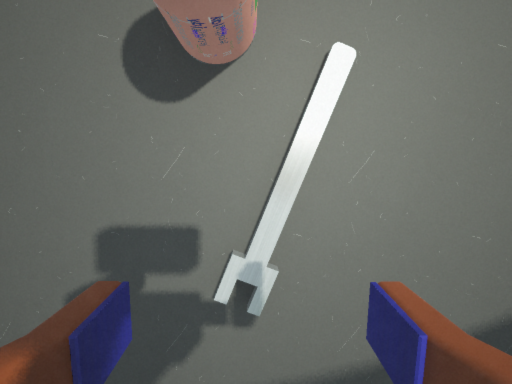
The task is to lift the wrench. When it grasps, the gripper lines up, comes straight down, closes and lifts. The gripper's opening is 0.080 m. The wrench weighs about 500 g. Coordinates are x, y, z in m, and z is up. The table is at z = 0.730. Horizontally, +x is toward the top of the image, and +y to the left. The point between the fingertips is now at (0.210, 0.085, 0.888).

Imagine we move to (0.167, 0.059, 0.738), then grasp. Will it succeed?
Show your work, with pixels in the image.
Open fingertips: (235, 260) and (324, 260)
Their height above the table: 0.008 m
Way in: a finger hits the wrench at (234, 272).
Answer: No

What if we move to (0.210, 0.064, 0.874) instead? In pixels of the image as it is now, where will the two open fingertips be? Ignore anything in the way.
(201, 290) and (407, 290)

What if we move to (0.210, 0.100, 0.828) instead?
(150, 249) and (296, 249)

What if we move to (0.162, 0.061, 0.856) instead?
(216, 366) and (383, 366)

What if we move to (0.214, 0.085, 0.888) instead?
(130, 297) and (368, 298)

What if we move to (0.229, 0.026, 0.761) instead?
(275, 195) and (376, 196)

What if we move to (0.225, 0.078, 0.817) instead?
(192, 216) and (329, 217)

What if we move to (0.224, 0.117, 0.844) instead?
(100, 232) and (266, 233)
